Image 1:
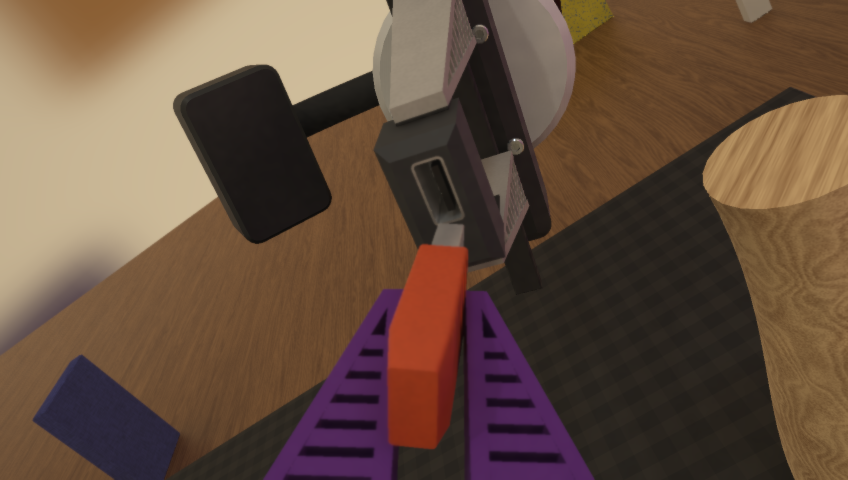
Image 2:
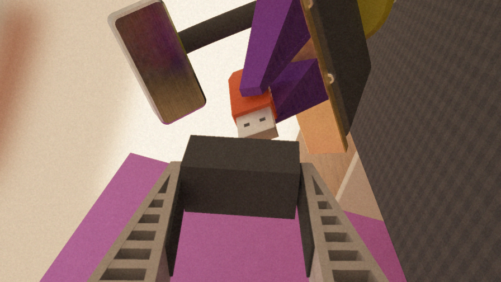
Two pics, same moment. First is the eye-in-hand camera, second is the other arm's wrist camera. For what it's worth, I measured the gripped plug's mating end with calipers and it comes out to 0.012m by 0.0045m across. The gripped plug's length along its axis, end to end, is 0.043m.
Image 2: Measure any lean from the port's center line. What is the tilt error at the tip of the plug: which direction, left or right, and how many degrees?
Right, 9°
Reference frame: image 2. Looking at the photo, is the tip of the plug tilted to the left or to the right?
To the right.
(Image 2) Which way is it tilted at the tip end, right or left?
right
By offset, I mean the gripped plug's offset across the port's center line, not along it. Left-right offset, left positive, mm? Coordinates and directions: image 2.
-7.5 mm
